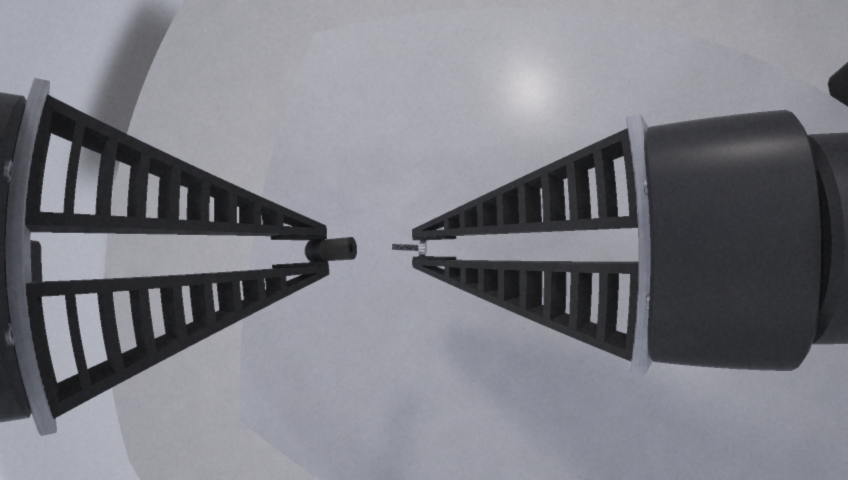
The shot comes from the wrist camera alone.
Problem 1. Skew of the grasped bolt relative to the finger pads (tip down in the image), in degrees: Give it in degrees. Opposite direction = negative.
-4

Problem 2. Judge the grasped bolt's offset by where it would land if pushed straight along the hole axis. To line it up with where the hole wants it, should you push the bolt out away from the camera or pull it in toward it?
Pull in

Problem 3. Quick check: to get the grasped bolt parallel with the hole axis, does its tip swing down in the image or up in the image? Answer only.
Down

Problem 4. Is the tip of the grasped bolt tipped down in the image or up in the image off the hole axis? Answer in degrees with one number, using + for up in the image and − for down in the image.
7

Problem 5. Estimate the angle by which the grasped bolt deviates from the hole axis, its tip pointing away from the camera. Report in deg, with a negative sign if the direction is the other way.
-4
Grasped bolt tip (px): [392, 246]
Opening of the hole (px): [352, 248]
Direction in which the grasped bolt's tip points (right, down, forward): [-0.99, -0.05, 0.15]
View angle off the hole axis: 64°
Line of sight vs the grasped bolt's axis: 76°
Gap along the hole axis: 3.0 mm
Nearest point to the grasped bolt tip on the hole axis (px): [358, 247]
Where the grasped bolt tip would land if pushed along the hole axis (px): [387, 246]
